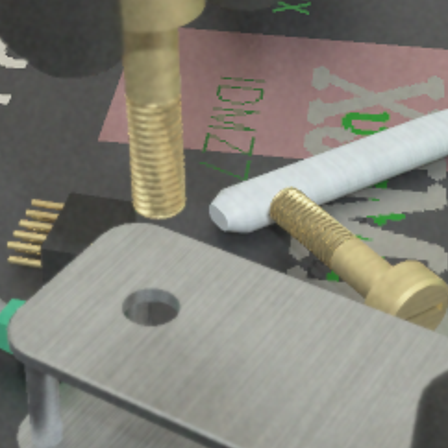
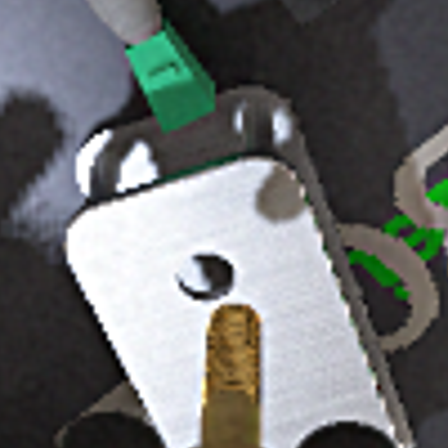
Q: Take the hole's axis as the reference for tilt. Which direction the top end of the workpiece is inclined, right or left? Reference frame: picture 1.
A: It is inclined to the left.
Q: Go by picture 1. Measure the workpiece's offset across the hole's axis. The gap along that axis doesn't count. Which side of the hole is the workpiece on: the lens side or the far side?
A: the far side
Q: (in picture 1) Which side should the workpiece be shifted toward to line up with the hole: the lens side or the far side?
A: the lens side
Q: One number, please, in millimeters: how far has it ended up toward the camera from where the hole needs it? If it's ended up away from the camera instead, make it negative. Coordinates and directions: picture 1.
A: -4.9 mm
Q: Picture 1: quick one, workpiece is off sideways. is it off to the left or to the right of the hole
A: to the right
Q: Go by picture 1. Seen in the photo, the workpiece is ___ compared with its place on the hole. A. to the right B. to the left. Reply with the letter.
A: A
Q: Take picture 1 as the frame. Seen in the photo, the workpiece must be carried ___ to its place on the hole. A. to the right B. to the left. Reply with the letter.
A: B
